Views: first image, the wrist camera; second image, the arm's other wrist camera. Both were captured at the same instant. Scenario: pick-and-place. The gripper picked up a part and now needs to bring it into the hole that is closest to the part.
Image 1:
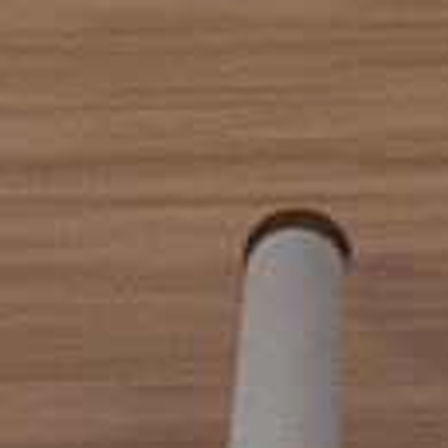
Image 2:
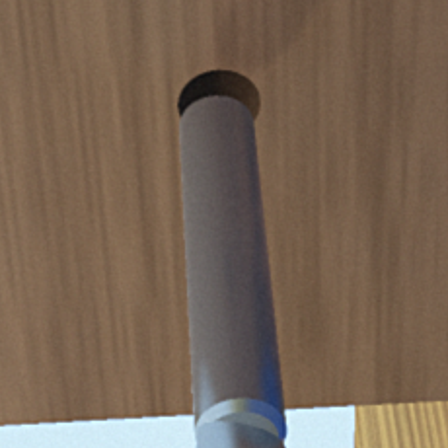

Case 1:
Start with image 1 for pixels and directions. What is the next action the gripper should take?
It's lined up and straight, so push it straight in.
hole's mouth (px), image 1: [297, 257]
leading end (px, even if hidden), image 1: [296, 269]
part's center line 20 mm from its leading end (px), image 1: [285, 440]
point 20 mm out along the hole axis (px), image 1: [287, 424]
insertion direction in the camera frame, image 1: [-0.01, -0.40, 0.92]
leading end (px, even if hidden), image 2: [216, 122]
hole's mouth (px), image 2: [219, 104]
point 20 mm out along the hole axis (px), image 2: [233, 283]
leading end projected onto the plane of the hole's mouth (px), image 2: [214, 104]
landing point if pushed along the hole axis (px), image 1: [297, 252]

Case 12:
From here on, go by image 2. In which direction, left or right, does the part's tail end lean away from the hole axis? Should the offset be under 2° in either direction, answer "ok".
ok
